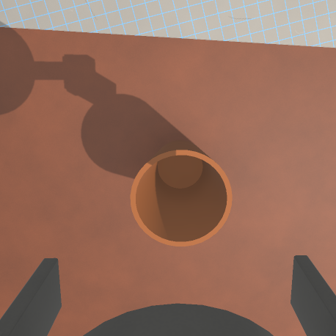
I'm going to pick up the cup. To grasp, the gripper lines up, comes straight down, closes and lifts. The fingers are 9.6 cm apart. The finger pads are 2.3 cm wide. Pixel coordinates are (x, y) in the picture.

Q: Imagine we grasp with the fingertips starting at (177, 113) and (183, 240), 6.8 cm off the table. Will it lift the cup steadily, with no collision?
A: Yes.
